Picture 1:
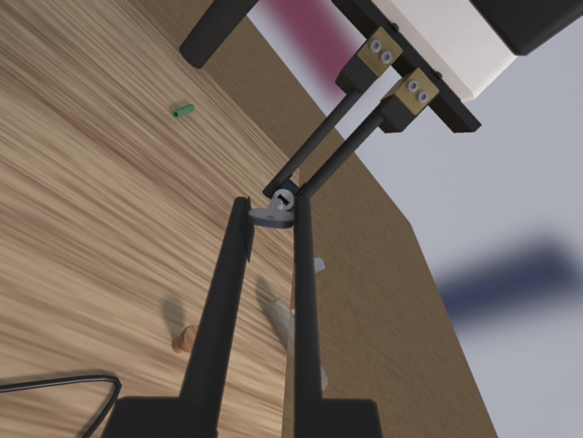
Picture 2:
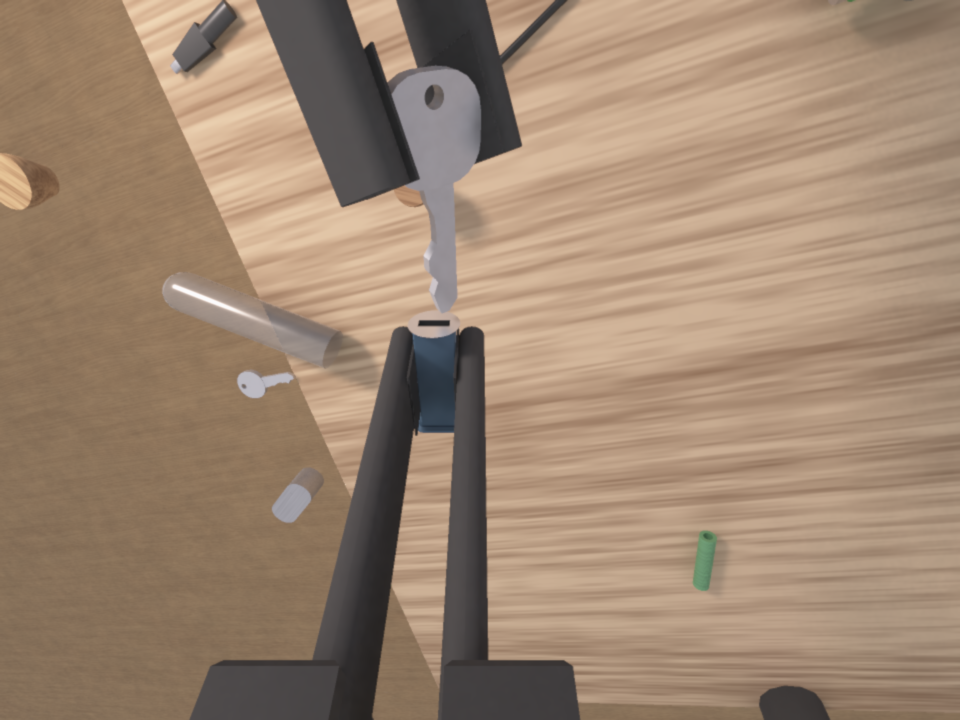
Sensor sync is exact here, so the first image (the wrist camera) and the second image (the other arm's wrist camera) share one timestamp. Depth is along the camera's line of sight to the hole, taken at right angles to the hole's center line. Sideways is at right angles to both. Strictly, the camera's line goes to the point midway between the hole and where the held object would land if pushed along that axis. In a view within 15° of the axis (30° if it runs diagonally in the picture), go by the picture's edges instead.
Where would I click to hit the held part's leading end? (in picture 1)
[277, 200]
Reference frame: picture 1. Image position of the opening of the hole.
[283, 199]
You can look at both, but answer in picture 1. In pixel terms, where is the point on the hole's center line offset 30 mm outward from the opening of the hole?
[275, 216]
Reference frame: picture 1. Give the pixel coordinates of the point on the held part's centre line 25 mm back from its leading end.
[274, 209]
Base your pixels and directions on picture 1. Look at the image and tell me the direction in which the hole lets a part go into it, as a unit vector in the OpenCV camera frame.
[0.10, -0.34, 0.93]
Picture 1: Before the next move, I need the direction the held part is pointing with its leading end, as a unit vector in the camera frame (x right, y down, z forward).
[0.02, -0.25, 0.97]
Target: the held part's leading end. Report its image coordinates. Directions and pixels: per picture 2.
[443, 309]
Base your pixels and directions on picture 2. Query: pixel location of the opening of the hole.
[434, 323]
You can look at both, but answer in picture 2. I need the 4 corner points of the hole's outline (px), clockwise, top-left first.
[418, 320], [450, 320], [449, 326], [417, 326]
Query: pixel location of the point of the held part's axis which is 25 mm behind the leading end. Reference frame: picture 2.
[437, 215]
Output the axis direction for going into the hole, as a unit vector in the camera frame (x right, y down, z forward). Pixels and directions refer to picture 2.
[0.00, 0.81, 0.58]
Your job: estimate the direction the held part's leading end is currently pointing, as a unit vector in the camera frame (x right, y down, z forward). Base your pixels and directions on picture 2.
[-0.01, 0.73, 0.68]
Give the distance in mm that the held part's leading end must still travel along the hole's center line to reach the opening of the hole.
3.1 mm
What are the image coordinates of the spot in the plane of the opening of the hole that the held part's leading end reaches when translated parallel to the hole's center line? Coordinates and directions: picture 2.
[443, 320]
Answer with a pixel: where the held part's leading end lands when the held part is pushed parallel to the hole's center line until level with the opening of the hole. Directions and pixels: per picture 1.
[278, 199]
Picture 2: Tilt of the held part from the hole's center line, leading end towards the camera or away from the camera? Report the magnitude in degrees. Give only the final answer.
7° away
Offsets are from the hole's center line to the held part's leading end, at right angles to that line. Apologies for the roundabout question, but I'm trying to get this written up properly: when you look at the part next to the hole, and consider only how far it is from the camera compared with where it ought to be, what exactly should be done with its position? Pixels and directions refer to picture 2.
Move it closer to the camera
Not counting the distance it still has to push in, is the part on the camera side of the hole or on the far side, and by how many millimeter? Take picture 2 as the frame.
On the far side, 1.4 mm.
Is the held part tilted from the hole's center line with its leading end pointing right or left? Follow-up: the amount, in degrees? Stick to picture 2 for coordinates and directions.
0°
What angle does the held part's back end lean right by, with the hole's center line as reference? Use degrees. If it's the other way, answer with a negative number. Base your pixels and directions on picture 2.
0
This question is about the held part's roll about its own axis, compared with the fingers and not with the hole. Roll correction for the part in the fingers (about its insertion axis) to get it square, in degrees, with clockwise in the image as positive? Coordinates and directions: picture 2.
-8°
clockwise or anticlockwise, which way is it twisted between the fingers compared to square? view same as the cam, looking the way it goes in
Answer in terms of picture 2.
clockwise
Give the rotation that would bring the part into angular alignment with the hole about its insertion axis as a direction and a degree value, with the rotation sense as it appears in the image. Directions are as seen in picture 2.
clockwise 34 deg
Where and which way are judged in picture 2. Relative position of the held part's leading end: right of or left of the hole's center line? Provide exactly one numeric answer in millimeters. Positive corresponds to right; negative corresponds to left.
+2.5
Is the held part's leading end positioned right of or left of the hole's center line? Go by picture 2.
Right
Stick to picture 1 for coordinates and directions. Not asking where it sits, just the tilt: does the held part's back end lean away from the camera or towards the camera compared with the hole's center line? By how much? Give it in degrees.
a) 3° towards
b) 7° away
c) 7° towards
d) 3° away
c
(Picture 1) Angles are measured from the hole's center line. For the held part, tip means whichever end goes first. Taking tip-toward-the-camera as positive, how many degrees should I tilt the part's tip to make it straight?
7 degrees
